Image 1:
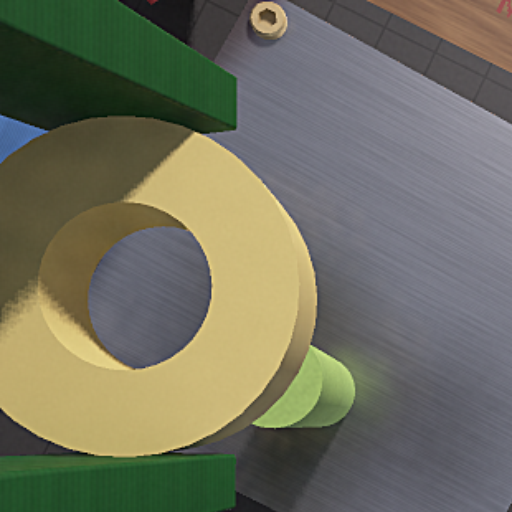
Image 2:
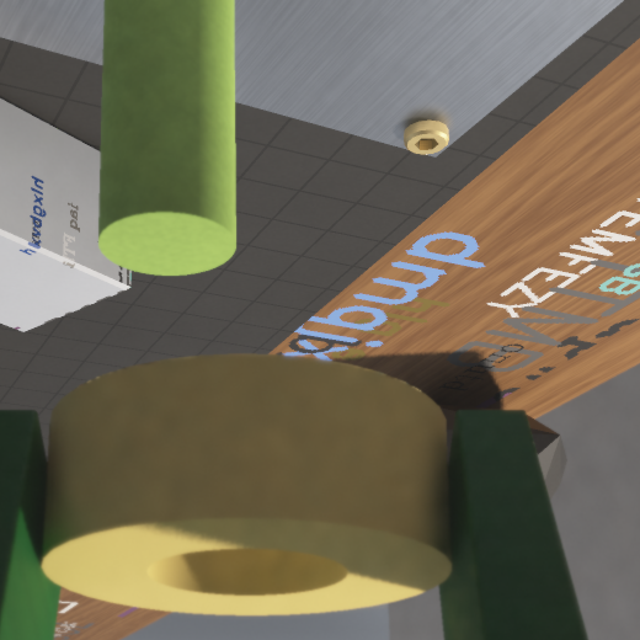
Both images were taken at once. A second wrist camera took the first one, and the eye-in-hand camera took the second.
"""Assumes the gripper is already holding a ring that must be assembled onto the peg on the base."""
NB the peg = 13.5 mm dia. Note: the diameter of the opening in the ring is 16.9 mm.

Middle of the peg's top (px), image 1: [272, 379]
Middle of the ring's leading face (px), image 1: [164, 300]
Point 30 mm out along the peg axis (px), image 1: [222, 366]
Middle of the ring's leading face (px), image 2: [248, 429]
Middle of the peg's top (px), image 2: [167, 245]
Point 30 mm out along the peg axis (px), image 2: [165, 542]
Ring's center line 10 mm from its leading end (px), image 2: [247, 539]
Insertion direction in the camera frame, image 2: [-0.02, -0.95, 0.30]
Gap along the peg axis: 22.1 mm
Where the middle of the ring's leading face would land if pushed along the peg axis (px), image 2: [246, 203]
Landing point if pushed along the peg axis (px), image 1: [212, 321]

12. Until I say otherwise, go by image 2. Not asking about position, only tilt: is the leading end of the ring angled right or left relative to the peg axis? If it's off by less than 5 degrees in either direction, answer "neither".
neither

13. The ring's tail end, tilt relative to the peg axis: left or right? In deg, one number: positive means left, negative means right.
1

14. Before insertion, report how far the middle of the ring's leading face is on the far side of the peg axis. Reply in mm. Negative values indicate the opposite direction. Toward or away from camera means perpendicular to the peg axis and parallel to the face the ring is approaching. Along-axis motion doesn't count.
-8.7

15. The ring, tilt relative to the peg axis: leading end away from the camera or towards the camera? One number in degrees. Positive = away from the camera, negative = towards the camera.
1

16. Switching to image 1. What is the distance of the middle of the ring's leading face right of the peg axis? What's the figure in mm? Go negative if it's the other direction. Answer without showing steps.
-8.3

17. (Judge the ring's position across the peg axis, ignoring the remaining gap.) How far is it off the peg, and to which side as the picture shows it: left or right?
8.3 mm to the left
